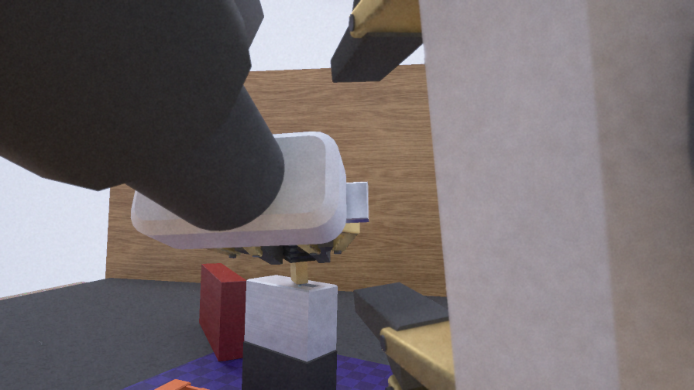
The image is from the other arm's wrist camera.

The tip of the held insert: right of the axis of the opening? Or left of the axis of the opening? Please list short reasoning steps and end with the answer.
Leading end at (299, 281), opening at (306, 284)
Gap along the axis ≈ 1.7 mm
Pushed straight in, it lands at (299, 284)
Its miss has a component of 7.5 px left
Scale that way ≈ 1.44 px/mm
Offset = 7.5 / 1.44 = 5.2 mm
Answer: Left
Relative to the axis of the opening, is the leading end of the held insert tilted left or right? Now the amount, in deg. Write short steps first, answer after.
Leading end at (299, 281)
20 mm back along its center line: (298, 253)
If it were straight, that would be at (300, 252)
The difference has a component of 2.2 px left
At about 1.44 px/mm, that's 2.2 / 1.44 = 1.5 mm
Its rear end leans asin(1.5 / 20) = 4° that way, so its leading end points right
Answer: Right, 4°
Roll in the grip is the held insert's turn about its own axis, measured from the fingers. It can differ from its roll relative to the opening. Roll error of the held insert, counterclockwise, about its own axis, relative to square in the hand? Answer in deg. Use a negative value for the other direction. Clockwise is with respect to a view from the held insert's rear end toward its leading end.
26
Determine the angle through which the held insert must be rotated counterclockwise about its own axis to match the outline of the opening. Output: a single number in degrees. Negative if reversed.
33
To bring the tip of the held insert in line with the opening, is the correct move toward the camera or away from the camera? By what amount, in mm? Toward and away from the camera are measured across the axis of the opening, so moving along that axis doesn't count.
Can't tell exactly from this view: somewhere between 11.0 mm toward and 5.0 mm away. I'd look again from closer, or from another side.
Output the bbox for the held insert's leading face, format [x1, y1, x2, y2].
[291, 279, 307, 284]
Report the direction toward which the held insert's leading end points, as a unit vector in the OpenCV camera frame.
[0.05, 1.00, -0.03]
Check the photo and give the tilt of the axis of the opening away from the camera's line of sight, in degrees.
80°
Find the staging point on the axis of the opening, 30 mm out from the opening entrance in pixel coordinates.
(308, 241)
